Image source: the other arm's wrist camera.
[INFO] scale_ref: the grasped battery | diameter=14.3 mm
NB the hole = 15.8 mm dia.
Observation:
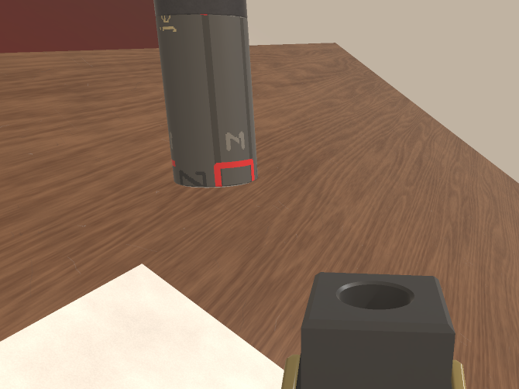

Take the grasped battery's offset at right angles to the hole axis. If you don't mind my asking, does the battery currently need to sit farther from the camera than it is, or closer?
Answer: farther
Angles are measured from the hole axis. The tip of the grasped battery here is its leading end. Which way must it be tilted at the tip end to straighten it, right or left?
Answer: left
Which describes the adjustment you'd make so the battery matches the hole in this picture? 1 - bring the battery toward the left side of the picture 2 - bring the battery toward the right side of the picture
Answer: 2
